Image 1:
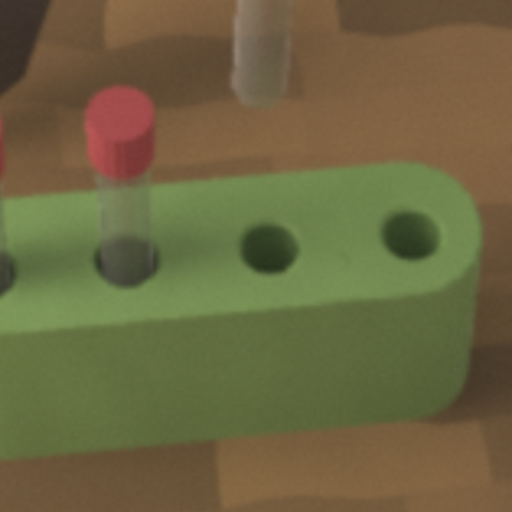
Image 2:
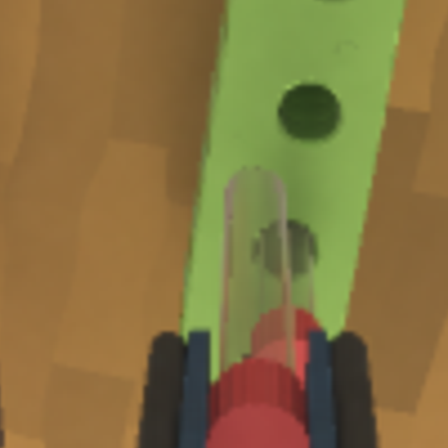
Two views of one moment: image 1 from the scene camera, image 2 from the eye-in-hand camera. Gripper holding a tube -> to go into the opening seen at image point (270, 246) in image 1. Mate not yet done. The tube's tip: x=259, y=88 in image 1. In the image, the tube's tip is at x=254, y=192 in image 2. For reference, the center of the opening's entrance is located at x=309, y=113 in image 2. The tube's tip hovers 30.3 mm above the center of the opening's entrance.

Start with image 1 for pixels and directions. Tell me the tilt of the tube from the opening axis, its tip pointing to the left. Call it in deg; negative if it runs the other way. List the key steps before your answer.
Tip at x=259, y=88
10 mm back along its center line: x=262, y=47
If it were straight, that would be at x=259, y=47
The difference has a component of 2.5 px to the right
At about 6.75 px/mm, that's 2.5 / 6.75 = 0.4 mm
Its rear end leans asin(0.4 / 10) = 2° that way, so its tip points to the left
Answer: +2

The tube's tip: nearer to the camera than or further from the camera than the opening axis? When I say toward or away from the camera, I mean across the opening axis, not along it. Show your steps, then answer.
Image 1: tip at x=259, y=88, opening at x=270, y=246
Image 2: tip at x=254, y=192, opening at x=309, y=113
Let g be the gap along the axis, d the offset away from image 1's camera, and s the offset to the right in image 1
s ≈ -2.0 mm
In image 1 it looks 23.3 mm out along the axis: 0.56 g + 0.83 d = 23.3
In image 2 it looks -7.8 mm across the axis (right is positive): -0.93 d + 0.36 s = -7.8
Solving: g = 30.3 mm, d = 7.6 mm
Answer: further
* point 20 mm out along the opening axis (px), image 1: x=271, y=171
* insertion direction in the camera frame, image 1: [0.04, 0.69, 0.72]
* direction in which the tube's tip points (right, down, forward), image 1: [0.00, 0.69, 0.72]
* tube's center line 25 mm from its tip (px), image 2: x=255, y=269
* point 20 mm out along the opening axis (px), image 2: x=313, y=165
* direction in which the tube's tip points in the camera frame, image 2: [-0.01, -0.34, 0.94]
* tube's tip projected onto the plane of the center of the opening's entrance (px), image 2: x=255, y=111
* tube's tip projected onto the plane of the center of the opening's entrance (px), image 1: x=258, y=205
